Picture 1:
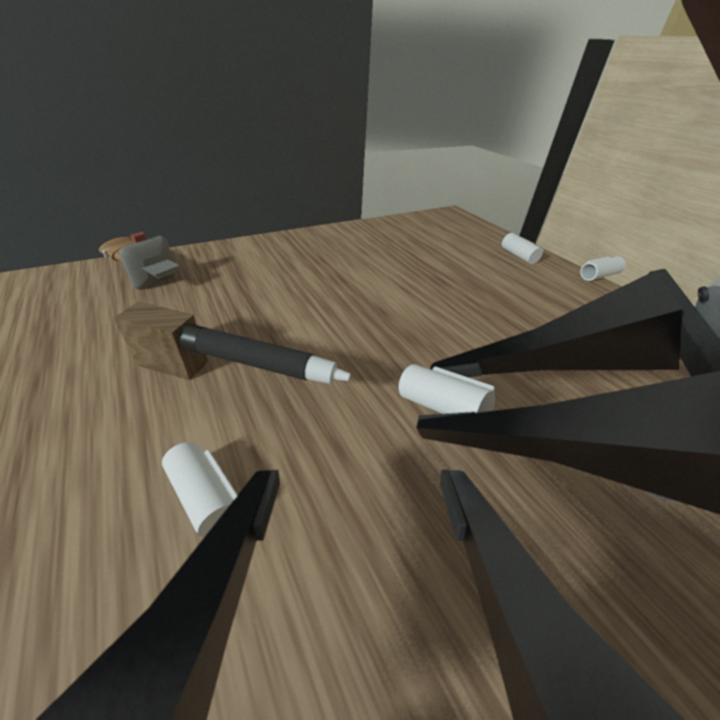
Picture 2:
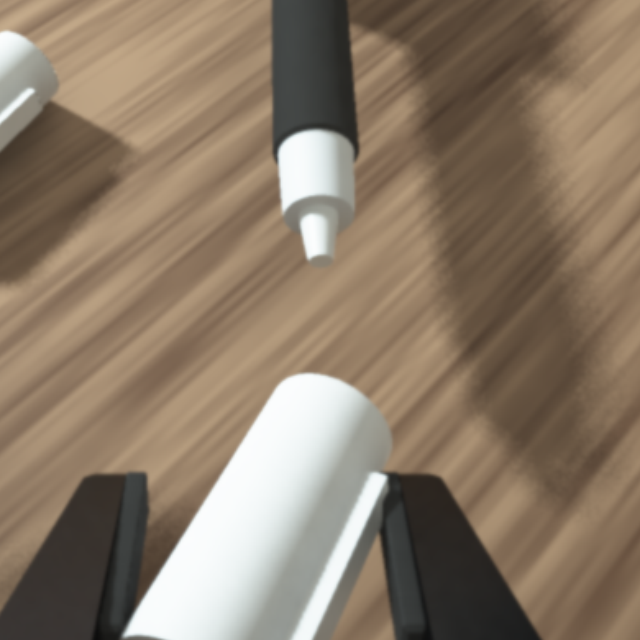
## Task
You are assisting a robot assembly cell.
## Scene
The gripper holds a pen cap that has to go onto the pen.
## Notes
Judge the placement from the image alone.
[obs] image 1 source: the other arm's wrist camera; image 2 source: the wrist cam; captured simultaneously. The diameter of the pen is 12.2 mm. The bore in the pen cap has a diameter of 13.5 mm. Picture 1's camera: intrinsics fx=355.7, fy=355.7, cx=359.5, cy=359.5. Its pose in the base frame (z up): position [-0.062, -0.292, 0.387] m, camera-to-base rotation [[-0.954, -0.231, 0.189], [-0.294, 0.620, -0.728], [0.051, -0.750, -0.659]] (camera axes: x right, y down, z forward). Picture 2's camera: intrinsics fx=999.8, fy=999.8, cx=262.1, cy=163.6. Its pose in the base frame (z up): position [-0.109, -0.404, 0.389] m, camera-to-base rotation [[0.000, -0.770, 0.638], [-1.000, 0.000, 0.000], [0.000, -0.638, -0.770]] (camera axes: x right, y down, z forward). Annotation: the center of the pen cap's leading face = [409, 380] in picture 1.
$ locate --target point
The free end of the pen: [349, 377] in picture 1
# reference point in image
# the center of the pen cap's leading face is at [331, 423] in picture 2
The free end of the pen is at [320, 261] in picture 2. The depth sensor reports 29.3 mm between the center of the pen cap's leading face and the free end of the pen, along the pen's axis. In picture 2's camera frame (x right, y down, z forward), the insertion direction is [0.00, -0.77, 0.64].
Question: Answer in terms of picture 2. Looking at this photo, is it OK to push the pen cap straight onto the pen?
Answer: Not yet. Swing the pen cap's back end 24 deg right and 19 deg away from the camera, pivoting on its leading end. Shift the pen cap 7.6 mm away from the camera. Then guide it straight on.
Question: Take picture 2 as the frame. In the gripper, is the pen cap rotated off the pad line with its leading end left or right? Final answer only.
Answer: Right
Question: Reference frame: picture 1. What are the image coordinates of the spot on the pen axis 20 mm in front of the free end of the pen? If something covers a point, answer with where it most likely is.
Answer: [388, 387]
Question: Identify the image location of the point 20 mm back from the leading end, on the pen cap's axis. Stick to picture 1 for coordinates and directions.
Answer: [447, 395]
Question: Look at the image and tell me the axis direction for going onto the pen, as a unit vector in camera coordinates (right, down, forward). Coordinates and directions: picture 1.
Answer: [-0.95, -0.23, 0.19]
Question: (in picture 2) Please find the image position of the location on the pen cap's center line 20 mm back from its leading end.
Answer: [262, 549]
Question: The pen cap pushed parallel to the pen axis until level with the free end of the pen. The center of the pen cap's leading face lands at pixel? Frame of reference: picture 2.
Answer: [322, 231]
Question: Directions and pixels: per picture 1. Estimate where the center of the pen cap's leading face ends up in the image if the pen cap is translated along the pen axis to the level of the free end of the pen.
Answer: [349, 366]
